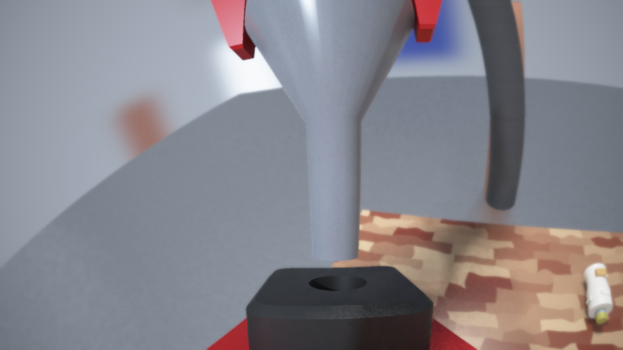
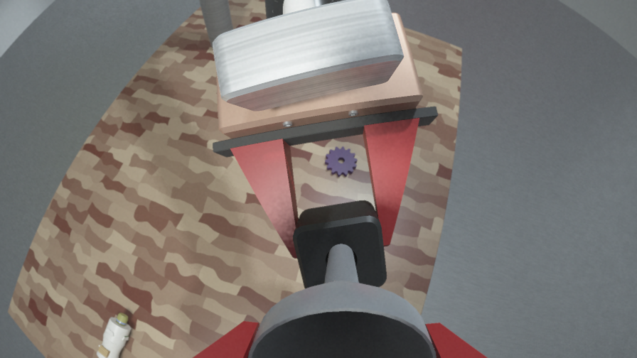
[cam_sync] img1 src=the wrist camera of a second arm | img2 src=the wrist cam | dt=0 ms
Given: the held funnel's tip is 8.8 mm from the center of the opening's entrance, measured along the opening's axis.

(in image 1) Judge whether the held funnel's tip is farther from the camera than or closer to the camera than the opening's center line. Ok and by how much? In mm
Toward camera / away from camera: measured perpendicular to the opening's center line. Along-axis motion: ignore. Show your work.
Image 1: tip at (335, 256), opening at (337, 282)
Image 2: tip at (341, 254), opening at (341, 260)
Let g be the gap along the axis, d the offset away from image 1's camera, and s the offset to the right in image 1
s ≈ -0.5 mm
In image 1 it looks 6.4 mm out along the axis: 0.96 g + 0.27 d = 6.4
In image 2 it looks -2.7 mm out along the axis: 0.47 g + 0.88 d + 0.07 s = -2.7
Solving: g = 8.8 mm, d = -7.8 mm
=> Closer, 7.8 mm

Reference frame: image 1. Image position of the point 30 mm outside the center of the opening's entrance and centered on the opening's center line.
(336, 173)

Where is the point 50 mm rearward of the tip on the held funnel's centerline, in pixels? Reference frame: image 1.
(331, 62)

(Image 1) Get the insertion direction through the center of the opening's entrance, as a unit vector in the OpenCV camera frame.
[0.02, 0.99, -0.10]

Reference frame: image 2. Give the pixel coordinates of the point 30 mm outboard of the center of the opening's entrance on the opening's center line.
(342, 295)

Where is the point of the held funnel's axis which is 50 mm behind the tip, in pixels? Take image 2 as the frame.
(341, 326)

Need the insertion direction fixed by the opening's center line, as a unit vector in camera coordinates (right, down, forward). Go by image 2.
[0.06, -0.21, 0.98]

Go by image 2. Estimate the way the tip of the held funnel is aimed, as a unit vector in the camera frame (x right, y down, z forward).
[0.06, -0.21, 0.98]

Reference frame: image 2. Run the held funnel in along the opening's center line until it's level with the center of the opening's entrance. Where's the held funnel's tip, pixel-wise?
(340, 246)

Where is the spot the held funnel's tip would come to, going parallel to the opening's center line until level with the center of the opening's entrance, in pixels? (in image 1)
(335, 290)
